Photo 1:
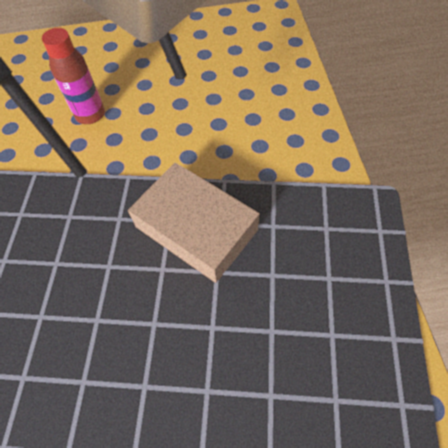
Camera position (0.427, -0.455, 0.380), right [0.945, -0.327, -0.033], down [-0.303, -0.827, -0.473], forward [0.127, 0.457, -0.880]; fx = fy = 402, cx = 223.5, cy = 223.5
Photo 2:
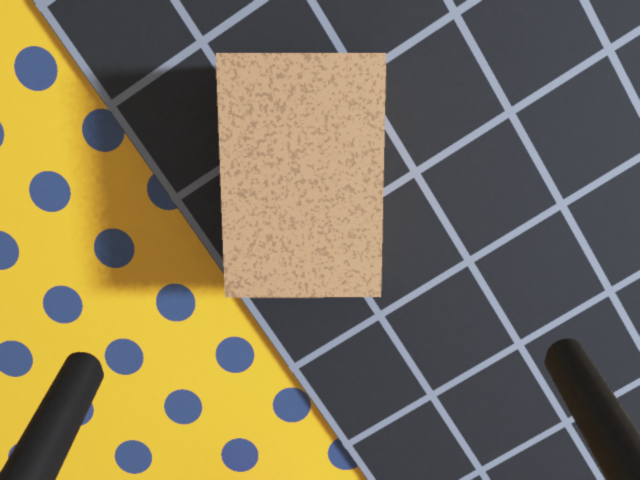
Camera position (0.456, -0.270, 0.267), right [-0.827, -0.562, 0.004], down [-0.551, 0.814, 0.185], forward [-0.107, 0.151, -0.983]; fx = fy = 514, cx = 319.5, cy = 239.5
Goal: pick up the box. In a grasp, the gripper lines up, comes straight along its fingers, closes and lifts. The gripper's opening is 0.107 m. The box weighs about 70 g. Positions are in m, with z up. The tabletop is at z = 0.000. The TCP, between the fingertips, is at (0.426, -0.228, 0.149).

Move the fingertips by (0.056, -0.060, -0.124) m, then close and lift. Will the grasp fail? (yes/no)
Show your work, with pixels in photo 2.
Open fingertips: (174, 79) and (411, 72)
Their height above the table: 0.025 m
Way in: clear.
The fingers overlap it by 0.012 m from their tips.
Width at the pads: 0.072 m
Once gripped, the pads press on it head-on.
Weight: about 70 g
Center of mass: (303, 177)
The pads can hold that.
Answer: no

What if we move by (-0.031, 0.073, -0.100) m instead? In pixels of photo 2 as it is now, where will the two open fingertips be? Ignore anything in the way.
(172, 431) and (404, 425)

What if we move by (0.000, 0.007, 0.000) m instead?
(89, 388) and (525, 376)
